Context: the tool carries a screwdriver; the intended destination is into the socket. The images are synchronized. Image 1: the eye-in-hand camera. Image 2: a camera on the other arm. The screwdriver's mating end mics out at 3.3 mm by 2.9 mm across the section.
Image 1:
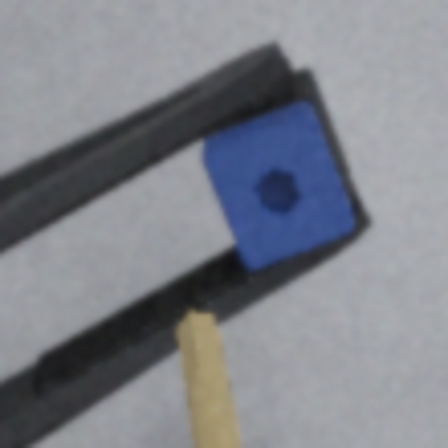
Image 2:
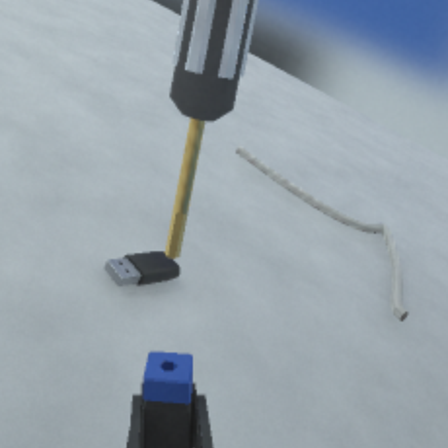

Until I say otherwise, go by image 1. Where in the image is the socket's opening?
(277, 193)
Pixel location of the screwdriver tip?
(198, 330)
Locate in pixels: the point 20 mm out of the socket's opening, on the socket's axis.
(273, 249)
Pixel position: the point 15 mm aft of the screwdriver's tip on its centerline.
(214, 422)
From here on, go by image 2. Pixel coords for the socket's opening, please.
(168, 365)
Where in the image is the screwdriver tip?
(172, 255)
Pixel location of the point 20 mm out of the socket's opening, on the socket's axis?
(168, 280)
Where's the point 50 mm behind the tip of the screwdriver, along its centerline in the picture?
(215, 27)
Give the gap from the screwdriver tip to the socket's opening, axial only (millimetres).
29 mm
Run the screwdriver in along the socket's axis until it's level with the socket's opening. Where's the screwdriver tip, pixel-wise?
(172, 385)
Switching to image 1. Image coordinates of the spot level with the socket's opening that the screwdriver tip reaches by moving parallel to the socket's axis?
(214, 238)
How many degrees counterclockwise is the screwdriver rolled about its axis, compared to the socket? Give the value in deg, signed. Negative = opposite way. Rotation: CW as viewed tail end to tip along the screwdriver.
0
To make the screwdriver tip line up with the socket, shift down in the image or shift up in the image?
Up
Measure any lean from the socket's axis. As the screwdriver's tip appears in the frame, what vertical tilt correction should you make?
Tip tilted down
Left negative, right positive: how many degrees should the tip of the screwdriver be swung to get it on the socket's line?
6°
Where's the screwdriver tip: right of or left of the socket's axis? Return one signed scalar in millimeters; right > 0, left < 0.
-6
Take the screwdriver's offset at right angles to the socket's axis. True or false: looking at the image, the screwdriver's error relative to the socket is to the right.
False
